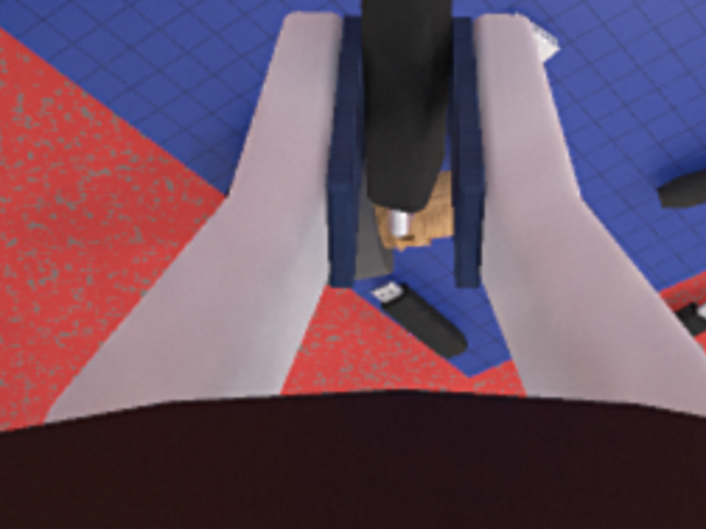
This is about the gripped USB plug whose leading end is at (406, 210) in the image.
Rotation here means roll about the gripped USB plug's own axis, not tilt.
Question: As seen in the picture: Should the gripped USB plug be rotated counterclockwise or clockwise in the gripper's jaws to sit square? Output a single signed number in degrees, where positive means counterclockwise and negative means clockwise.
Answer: +17
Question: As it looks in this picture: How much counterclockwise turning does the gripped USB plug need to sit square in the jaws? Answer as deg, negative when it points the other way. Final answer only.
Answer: +17
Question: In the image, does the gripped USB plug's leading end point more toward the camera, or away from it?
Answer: Away
